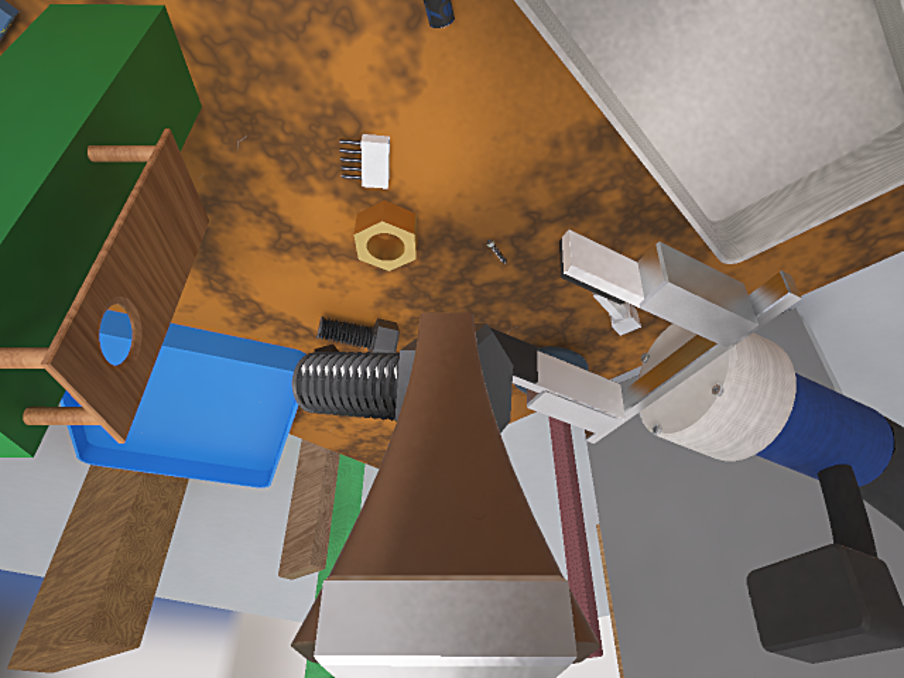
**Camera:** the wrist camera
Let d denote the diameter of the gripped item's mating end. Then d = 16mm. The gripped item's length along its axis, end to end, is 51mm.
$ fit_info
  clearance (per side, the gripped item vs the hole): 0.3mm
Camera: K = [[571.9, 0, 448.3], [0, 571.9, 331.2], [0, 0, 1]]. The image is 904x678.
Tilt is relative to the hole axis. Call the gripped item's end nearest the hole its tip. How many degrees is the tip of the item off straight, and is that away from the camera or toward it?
32°, away from the camera
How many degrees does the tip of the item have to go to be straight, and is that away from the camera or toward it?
32°, toward the camera
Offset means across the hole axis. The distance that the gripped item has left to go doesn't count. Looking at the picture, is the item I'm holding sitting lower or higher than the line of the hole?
lower
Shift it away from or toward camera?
Away
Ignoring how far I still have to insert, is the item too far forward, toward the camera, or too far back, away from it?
It's too far forward.
